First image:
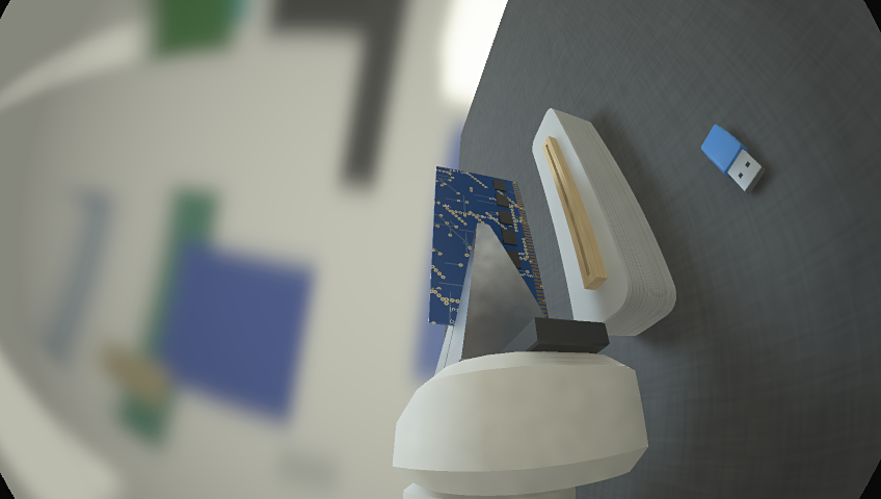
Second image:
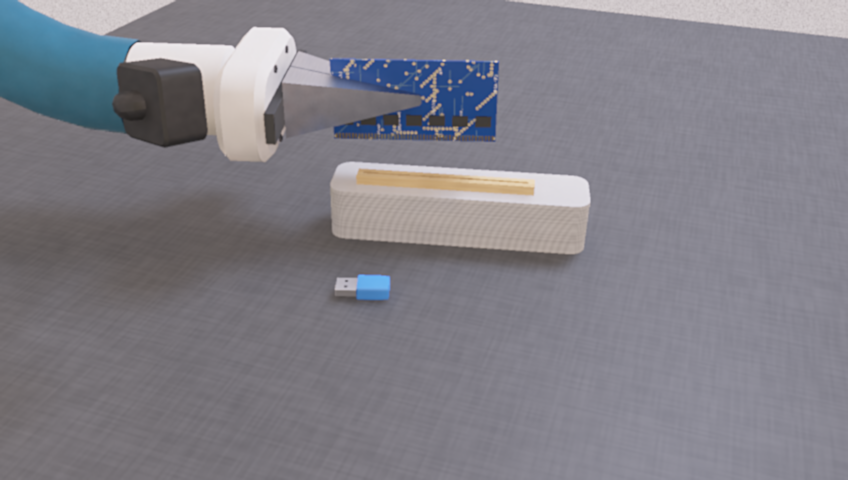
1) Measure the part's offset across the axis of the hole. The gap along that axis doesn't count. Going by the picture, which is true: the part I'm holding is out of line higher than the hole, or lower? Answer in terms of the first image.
lower
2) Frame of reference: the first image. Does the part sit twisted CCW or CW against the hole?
It sits twisted 3° CCW.
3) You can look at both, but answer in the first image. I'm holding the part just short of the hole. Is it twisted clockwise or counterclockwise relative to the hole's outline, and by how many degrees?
Counterclockwise, 3 degrees.
